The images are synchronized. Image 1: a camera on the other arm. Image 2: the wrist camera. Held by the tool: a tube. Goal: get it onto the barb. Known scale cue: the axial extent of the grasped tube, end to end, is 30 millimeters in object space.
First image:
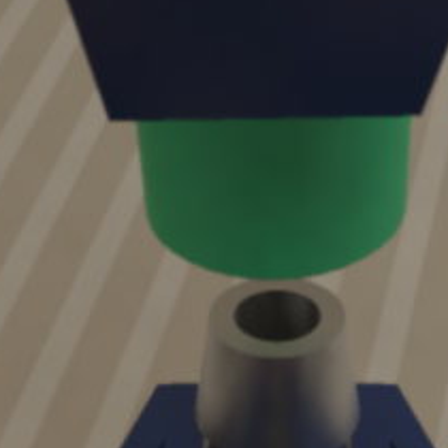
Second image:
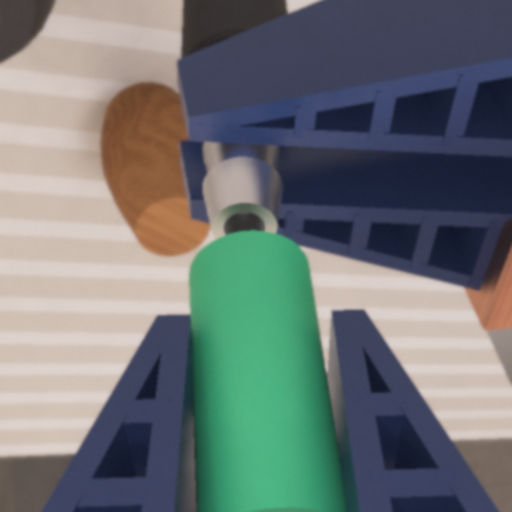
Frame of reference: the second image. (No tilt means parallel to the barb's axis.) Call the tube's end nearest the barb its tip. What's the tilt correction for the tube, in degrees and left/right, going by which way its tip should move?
2° right
